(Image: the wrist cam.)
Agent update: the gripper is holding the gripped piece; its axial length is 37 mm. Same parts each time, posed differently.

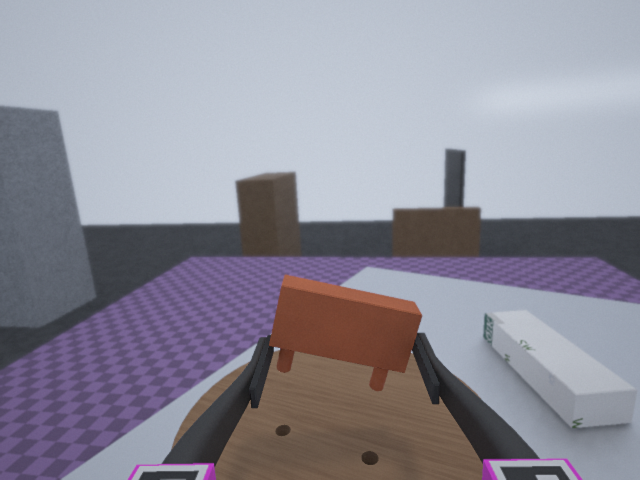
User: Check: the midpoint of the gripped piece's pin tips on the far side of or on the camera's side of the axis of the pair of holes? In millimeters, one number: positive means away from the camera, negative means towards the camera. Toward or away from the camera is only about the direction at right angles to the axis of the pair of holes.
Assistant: 7
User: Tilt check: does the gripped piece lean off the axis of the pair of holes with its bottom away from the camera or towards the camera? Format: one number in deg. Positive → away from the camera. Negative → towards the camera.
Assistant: 1
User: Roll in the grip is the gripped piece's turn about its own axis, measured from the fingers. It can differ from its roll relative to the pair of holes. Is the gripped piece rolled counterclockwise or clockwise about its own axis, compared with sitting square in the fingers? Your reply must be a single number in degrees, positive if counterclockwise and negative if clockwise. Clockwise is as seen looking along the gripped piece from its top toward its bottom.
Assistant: 2
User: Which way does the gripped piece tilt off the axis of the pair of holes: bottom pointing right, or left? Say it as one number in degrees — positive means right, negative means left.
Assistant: -15
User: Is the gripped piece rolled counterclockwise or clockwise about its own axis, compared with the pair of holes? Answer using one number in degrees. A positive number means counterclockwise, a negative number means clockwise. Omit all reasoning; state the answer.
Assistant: 25
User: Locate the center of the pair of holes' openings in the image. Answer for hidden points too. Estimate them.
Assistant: [324, 443]
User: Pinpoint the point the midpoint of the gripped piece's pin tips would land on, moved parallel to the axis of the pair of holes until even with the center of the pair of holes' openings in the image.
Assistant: [332, 430]

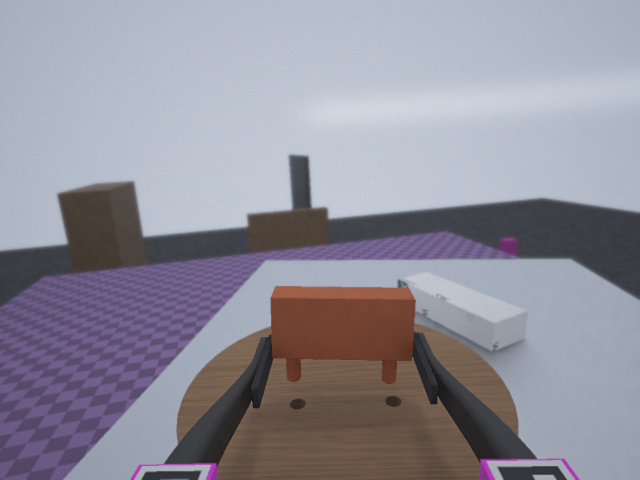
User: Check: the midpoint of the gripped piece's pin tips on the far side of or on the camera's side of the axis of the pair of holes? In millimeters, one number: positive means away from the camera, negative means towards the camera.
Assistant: 3
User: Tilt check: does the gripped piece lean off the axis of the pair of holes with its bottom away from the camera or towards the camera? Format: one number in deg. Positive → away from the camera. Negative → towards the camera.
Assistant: 0
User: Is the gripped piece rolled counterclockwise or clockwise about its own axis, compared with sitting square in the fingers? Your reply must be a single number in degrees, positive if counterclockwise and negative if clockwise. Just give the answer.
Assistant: 0
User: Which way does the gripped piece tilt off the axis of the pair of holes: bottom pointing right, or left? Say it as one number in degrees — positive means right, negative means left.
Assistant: -3
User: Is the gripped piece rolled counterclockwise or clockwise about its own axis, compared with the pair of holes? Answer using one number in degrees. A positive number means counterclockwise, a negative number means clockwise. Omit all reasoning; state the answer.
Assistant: -1
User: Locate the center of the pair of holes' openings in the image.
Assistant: [345, 402]
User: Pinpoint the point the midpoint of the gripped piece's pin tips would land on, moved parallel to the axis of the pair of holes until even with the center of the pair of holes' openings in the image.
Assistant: [341, 397]

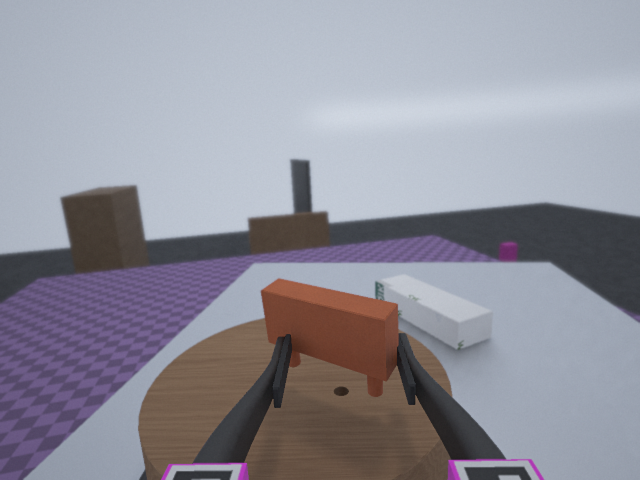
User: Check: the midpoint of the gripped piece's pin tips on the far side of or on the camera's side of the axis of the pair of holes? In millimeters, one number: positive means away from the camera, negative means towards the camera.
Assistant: -8
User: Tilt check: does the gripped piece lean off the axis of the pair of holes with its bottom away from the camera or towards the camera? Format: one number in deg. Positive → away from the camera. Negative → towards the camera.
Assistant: 7
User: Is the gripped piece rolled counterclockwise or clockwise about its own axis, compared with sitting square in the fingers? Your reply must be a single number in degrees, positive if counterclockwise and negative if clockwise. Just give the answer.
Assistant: -30
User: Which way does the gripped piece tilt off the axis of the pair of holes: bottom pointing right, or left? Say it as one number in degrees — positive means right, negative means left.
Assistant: 3
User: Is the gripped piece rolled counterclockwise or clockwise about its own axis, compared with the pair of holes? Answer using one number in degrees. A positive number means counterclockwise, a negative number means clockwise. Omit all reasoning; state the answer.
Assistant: -30
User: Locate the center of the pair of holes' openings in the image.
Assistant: [297, 392]
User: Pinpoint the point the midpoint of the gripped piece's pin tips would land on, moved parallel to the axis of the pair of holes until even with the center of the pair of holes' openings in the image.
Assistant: [333, 400]

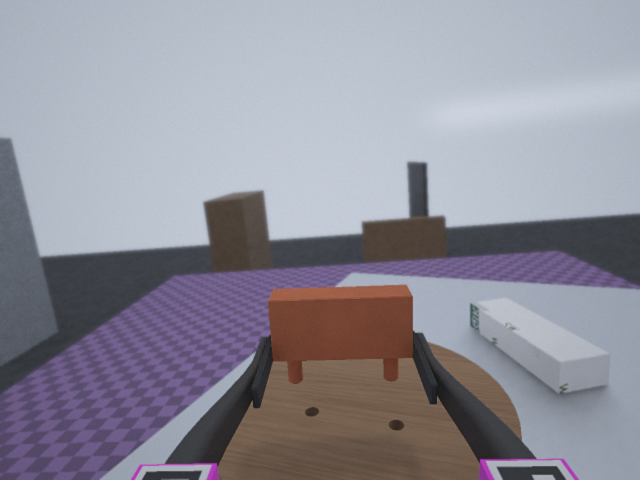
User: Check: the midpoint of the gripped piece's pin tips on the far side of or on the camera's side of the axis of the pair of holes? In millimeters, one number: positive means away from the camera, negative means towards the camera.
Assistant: -9
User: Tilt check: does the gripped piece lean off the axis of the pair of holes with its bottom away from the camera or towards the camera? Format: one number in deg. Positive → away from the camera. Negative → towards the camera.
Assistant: 2
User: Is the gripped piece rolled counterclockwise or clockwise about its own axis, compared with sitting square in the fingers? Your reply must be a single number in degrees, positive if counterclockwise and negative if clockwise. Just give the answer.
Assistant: 0
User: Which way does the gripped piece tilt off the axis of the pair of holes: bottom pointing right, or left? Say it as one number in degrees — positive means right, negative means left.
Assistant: -2
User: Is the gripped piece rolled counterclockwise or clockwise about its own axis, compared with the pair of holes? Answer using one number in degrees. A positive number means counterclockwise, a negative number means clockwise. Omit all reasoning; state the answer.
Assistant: 18
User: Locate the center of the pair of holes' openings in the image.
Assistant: [352, 418]
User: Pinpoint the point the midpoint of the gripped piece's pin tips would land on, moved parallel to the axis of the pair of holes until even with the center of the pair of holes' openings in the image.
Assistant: [347, 433]

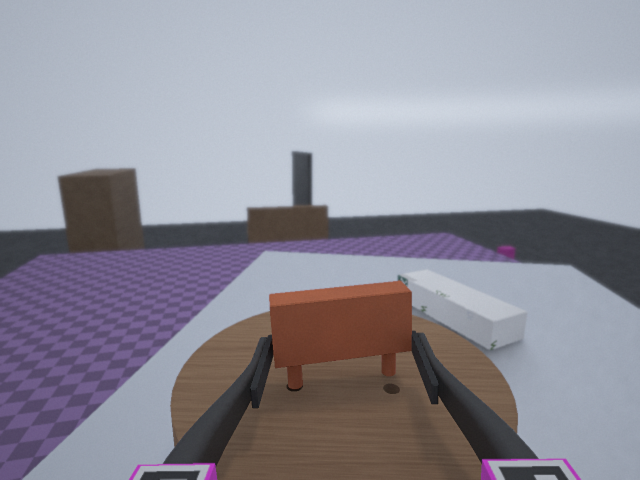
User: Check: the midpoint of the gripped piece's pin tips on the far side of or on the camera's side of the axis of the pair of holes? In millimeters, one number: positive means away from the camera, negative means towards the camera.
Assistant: 3
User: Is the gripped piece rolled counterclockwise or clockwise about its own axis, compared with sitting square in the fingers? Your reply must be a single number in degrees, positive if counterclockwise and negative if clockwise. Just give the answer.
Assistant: 10
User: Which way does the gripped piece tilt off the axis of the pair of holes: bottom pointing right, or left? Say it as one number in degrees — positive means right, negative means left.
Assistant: 3
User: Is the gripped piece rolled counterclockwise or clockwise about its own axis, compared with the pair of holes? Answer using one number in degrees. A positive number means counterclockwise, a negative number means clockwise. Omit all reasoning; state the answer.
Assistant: 10
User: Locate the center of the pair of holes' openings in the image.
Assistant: [342, 387]
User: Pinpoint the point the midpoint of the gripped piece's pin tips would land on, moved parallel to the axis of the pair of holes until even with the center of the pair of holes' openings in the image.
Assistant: [342, 382]

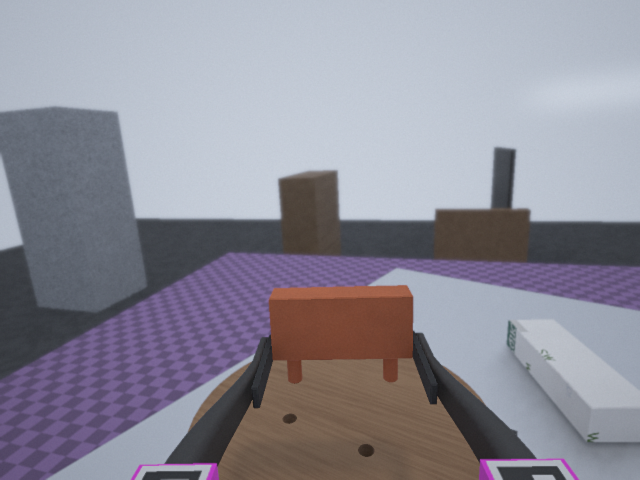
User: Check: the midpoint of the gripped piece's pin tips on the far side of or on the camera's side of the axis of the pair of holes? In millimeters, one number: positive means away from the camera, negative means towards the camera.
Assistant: -4
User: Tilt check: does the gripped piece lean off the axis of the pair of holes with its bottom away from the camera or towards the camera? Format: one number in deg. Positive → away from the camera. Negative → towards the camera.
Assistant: -1
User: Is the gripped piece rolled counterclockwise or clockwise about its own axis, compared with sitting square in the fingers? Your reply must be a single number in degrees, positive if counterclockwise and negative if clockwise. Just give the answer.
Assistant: 0
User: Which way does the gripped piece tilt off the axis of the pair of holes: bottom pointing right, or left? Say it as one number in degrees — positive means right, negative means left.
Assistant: -1
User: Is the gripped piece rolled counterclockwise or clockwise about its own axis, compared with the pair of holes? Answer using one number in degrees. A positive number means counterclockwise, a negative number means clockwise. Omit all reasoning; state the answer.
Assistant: 30
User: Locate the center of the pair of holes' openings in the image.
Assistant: [325, 433]
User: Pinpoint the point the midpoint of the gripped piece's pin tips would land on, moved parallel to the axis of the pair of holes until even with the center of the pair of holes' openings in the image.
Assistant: [345, 439]

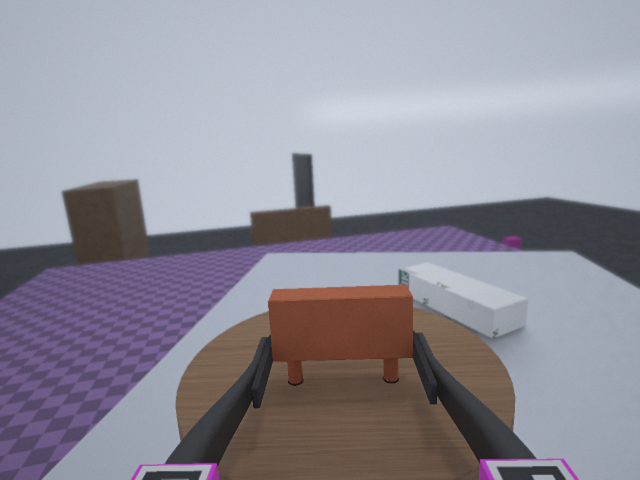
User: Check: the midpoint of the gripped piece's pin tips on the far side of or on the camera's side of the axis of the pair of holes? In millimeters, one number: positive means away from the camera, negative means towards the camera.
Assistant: 0
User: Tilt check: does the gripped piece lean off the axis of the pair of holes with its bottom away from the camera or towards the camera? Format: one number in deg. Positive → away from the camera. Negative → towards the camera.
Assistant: 0
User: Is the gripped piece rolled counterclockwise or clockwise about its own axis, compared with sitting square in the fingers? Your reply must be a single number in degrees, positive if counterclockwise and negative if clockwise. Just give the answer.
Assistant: 0
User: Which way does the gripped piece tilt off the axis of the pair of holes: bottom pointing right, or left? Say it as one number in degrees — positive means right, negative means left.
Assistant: 0
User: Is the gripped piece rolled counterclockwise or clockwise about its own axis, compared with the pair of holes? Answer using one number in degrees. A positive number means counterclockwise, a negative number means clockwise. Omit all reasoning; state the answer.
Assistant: 0
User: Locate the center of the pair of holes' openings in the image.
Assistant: [343, 379]
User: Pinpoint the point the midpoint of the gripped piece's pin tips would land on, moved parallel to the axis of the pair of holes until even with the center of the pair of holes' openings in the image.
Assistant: [343, 379]

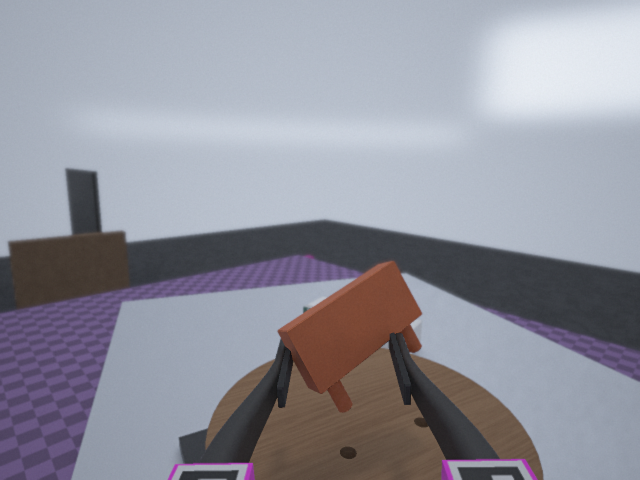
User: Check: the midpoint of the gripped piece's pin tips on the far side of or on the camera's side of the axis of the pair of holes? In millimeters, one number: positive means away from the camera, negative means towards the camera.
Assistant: -3
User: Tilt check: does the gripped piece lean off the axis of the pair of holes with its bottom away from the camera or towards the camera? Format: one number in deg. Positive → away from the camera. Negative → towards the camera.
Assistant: -3
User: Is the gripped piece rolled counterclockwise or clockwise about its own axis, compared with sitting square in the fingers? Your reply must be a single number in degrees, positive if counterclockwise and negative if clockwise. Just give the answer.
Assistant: 29
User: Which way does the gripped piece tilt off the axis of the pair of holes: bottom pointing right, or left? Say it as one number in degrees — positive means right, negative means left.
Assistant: 31
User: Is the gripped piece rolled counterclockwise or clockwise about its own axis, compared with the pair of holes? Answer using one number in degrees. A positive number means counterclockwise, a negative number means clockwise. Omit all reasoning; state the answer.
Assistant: 0
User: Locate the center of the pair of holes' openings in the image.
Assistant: [387, 436]
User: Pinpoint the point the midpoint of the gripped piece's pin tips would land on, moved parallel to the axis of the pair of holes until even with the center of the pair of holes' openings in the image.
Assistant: [379, 440]
